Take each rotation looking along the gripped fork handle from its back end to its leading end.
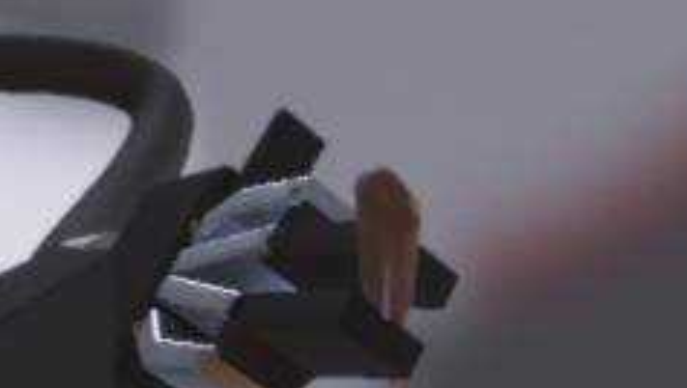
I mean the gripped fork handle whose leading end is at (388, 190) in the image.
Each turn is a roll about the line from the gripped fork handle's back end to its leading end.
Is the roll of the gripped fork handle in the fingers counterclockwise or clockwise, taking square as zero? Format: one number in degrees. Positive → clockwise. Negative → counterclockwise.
-29
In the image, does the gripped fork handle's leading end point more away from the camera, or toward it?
toward
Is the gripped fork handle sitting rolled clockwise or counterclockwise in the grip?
counterclockwise
